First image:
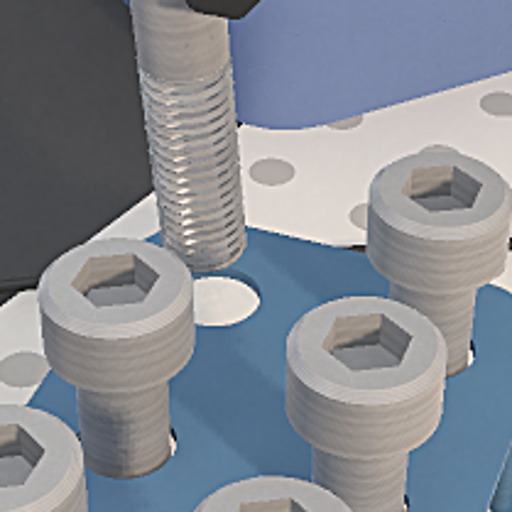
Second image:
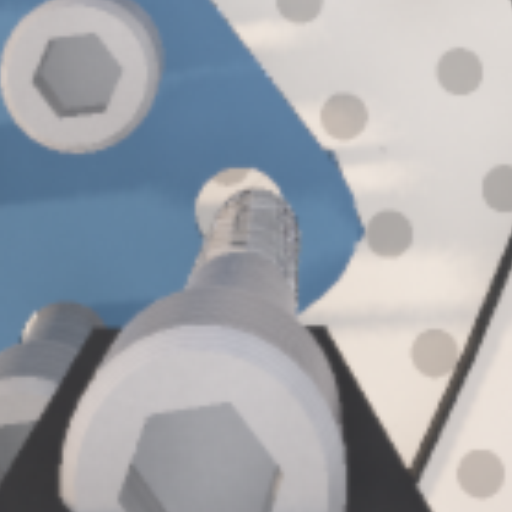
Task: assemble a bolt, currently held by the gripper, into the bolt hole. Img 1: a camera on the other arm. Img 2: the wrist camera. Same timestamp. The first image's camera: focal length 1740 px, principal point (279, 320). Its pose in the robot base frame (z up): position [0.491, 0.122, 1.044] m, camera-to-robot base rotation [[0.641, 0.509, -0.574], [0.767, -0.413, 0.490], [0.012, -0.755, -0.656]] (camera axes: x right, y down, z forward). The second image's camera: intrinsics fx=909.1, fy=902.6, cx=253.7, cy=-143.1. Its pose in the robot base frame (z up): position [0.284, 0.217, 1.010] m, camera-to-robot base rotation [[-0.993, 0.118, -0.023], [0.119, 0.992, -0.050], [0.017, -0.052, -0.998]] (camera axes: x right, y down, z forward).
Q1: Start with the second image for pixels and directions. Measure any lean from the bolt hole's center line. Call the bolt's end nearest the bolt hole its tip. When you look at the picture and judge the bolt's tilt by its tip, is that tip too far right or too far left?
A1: The tip is too far right.
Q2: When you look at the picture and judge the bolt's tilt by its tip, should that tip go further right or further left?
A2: The tip should go further left.
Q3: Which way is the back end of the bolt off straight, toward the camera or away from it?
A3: Toward the camera, by 7°.
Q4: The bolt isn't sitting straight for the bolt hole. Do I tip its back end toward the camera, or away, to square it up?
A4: Away
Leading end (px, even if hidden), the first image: (204, 245)
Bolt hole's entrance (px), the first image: (214, 295)
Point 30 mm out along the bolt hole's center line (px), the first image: (212, 167)
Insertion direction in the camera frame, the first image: [-0.01, 0.76, 0.66]
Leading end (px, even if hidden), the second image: (256, 231)
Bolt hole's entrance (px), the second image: (240, 213)
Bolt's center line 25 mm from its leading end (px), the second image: (247, 269)
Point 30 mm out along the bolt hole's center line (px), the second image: (240, 276)
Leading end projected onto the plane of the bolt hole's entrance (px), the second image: (255, 211)
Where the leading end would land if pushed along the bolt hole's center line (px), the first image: (205, 287)
